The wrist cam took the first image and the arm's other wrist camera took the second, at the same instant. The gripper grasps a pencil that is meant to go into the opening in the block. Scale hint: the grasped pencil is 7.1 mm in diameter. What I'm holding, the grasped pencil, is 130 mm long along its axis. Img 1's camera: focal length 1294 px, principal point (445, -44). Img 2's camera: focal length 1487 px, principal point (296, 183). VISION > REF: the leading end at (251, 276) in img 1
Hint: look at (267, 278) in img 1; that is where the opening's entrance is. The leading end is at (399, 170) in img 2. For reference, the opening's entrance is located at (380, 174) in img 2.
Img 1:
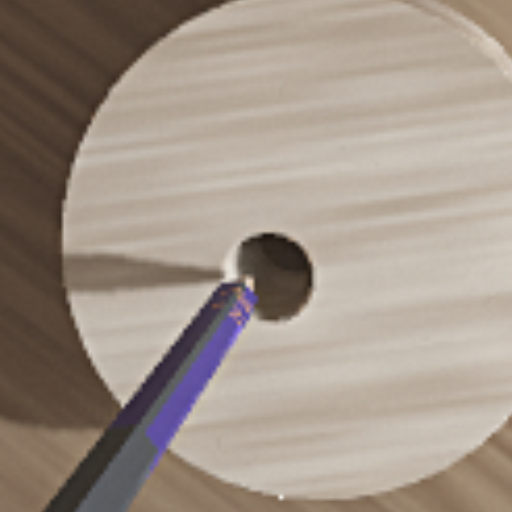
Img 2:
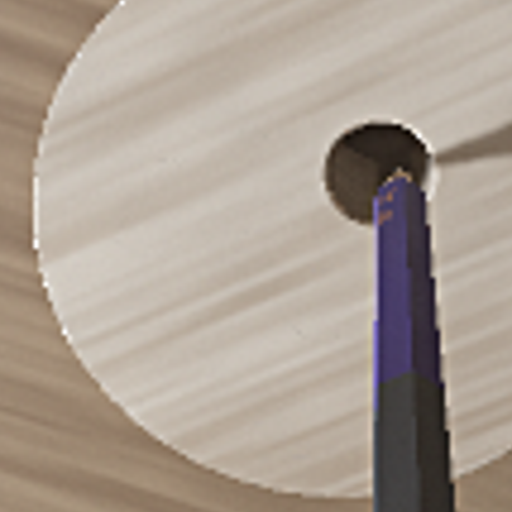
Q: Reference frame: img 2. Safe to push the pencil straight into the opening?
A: Yes. It's lined up and straight, so push it straight in.
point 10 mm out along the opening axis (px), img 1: (256, 295)
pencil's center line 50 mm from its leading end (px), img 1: (175, 384)
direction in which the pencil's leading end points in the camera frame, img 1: [0.04, -0.03, 1.00]
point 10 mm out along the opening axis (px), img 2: (380, 197)
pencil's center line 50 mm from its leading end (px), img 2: (405, 313)
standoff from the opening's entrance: 0.1 mm
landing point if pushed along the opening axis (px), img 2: (399, 170)
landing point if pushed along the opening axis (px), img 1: (252, 276)
